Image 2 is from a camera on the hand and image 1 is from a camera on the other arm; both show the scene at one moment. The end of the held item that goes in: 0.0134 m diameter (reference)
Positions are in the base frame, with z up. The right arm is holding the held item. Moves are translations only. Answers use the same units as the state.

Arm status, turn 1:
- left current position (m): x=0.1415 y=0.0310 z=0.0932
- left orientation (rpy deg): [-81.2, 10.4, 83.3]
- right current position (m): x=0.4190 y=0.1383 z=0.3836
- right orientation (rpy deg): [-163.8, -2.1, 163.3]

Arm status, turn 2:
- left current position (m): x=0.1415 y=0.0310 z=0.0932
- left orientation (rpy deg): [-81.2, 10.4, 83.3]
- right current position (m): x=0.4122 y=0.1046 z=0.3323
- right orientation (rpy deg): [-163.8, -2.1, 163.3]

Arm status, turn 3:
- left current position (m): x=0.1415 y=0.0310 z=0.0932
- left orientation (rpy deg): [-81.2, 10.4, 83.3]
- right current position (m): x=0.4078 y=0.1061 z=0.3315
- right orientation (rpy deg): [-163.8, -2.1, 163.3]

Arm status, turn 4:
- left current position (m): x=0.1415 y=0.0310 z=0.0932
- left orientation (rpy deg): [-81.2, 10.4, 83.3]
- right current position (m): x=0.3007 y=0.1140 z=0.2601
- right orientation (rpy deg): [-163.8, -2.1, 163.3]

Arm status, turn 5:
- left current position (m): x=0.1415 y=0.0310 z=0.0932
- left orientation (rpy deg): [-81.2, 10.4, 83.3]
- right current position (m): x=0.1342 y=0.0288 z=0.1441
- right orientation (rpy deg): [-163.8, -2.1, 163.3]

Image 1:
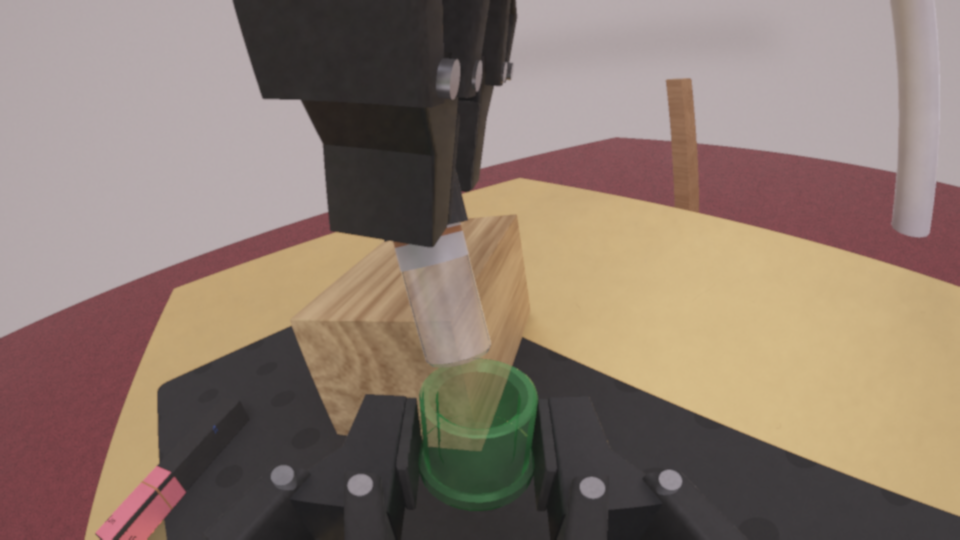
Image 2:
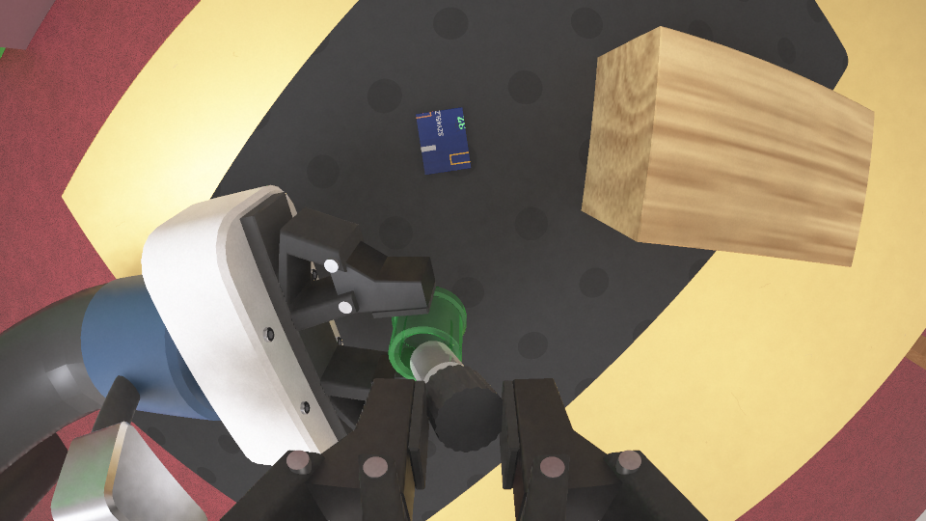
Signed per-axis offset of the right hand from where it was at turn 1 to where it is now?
x=-0.2848 y=-0.1095 z=-0.2395
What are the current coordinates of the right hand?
x=0.1342 y=0.0288 z=0.1441
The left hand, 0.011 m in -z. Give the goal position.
x=0.1415 y=0.0310 z=0.0822
